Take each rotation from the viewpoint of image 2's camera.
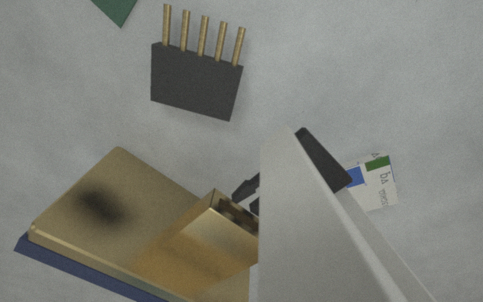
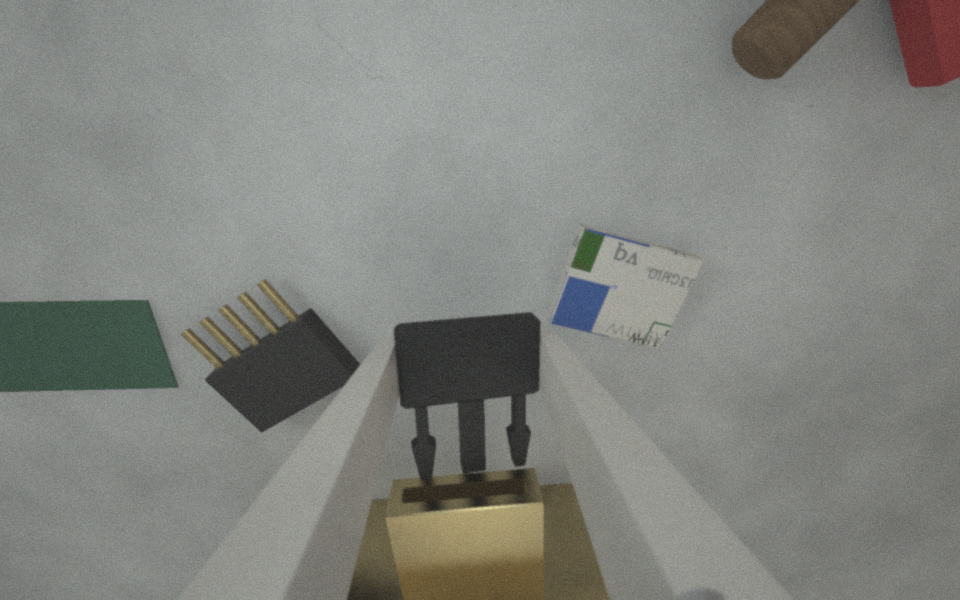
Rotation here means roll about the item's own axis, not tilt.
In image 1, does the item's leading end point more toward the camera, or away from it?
Away

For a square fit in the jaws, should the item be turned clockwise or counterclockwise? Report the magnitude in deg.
8.5° clockwise
